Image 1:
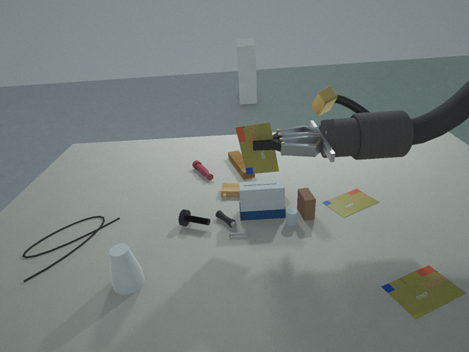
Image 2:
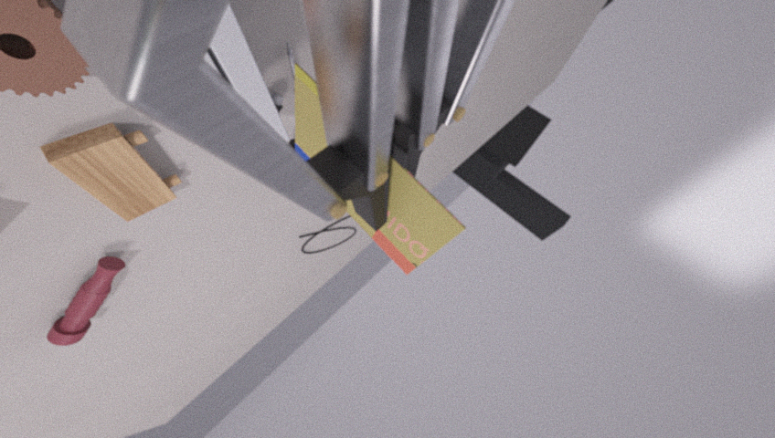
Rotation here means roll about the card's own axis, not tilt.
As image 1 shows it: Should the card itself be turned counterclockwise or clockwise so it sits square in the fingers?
counterclockwise
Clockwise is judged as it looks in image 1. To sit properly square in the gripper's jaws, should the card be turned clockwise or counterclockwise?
counterclockwise
